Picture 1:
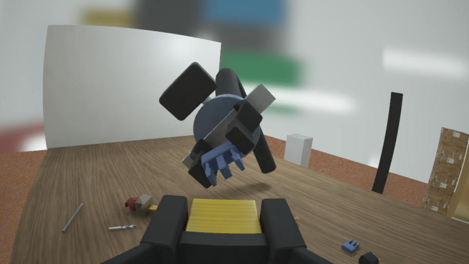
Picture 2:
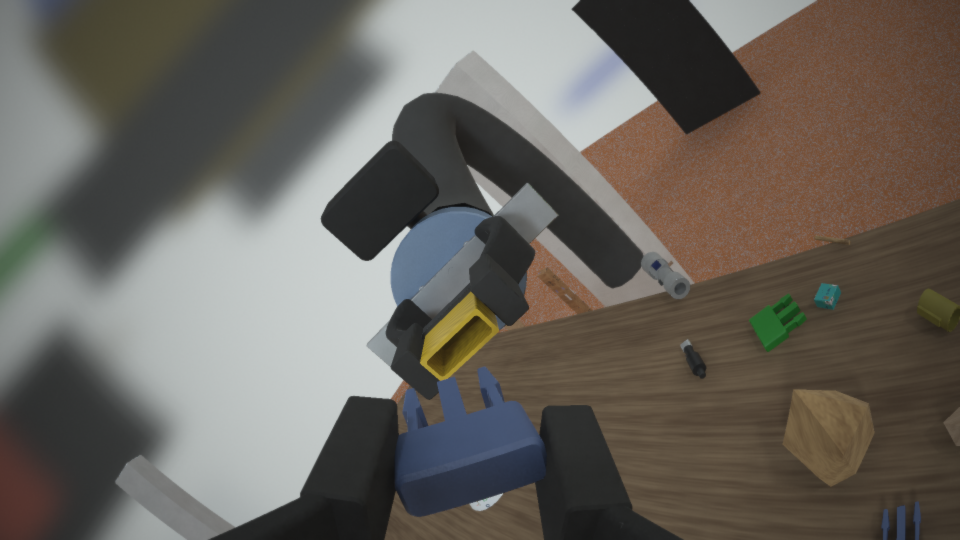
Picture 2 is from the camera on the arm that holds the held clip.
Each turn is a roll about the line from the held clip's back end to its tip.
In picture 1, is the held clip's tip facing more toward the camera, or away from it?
toward
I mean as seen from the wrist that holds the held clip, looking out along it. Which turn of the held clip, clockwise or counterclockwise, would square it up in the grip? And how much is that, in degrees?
clockwise, 17°
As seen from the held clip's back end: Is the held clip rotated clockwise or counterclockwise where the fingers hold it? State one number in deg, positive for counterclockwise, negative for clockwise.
+17
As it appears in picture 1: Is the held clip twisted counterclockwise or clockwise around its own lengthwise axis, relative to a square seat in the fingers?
clockwise
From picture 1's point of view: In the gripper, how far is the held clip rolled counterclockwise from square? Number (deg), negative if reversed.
-17
